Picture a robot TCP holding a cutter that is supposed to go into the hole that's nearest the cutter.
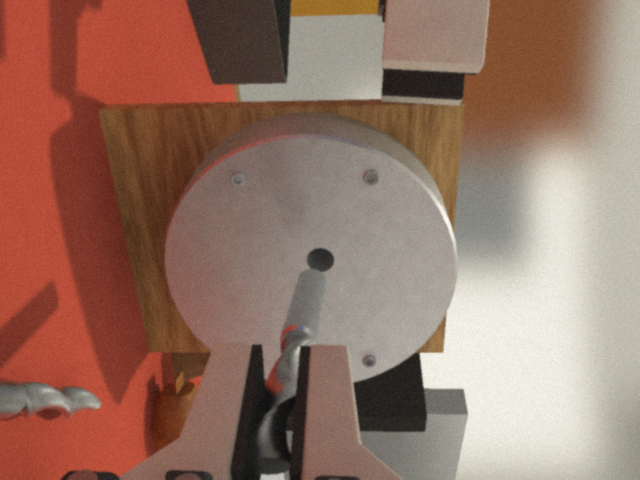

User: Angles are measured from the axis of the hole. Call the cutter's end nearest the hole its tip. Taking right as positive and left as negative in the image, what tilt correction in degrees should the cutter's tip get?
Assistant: -4°
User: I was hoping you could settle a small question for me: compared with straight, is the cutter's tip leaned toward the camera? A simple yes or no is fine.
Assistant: No
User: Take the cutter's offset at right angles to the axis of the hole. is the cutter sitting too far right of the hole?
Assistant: no
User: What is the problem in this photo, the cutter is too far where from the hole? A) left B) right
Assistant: A
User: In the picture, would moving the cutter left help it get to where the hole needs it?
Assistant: No
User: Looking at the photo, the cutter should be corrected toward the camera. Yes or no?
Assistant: No
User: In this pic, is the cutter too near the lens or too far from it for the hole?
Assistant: Too near
